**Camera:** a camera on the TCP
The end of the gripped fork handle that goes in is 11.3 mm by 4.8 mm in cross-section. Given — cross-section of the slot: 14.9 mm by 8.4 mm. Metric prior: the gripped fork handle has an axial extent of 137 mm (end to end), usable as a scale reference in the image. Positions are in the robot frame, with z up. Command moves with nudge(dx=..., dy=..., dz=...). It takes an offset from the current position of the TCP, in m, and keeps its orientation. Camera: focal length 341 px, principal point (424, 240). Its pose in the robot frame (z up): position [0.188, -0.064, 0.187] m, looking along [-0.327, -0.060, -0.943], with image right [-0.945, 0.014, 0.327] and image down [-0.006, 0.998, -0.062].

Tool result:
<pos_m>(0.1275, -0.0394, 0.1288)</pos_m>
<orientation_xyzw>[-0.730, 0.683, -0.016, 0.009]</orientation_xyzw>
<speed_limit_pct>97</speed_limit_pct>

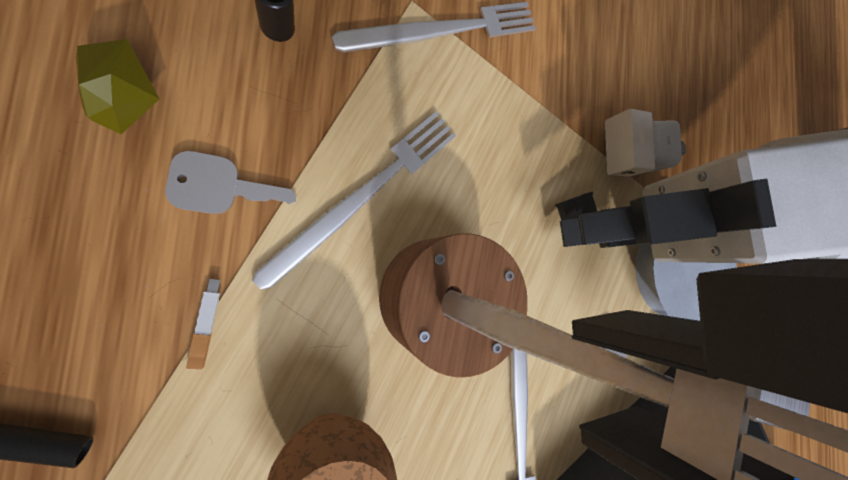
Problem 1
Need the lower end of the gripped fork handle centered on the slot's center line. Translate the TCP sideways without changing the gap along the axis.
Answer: nudge(dx=-0.0041, dy=0.0007, dz=0.0000)
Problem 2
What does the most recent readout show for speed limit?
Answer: 97%
